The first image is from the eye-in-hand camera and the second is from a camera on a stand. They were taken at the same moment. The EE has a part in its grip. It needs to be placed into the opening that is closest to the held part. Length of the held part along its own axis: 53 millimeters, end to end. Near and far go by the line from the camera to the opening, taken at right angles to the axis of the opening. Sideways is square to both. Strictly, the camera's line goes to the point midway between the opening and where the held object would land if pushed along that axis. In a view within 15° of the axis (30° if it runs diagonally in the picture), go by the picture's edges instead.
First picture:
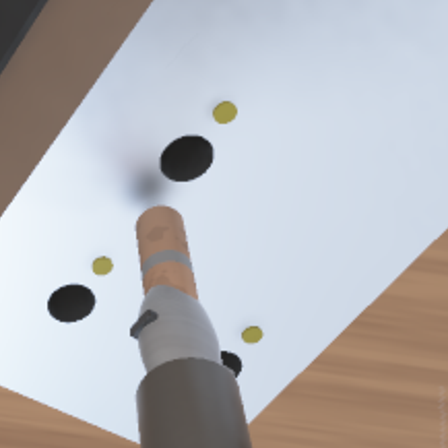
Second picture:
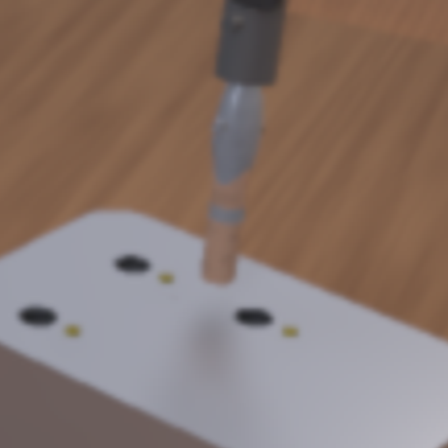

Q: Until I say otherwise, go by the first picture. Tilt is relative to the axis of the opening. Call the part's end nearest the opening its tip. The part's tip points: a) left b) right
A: b
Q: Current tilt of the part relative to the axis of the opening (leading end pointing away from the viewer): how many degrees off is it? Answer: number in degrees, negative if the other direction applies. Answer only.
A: 4
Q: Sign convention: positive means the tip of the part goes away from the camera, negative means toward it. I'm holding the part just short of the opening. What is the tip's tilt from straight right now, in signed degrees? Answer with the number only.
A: 4
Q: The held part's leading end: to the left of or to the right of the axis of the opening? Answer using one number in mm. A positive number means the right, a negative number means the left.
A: -4.4
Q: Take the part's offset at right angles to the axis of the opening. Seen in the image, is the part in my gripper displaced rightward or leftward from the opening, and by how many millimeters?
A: Leftward, 4.4 mm
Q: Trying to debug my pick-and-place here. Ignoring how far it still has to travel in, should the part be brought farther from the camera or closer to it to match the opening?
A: Closer
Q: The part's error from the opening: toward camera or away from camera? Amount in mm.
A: Away from camera, 3.3 mm.
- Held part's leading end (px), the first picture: (159, 224)
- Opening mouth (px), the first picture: (186, 158)
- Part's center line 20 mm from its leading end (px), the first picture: (180, 353)
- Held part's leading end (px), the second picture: (217, 278)
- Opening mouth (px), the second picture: (253, 317)
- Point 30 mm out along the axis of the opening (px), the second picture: (281, 88)
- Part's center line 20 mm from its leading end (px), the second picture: (239, 121)
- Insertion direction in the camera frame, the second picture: [-0.09, 0.88, 0.46]
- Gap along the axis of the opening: 3.2 mm
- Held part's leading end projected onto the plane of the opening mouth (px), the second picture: (214, 301)
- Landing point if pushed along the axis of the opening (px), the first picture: (152, 206)
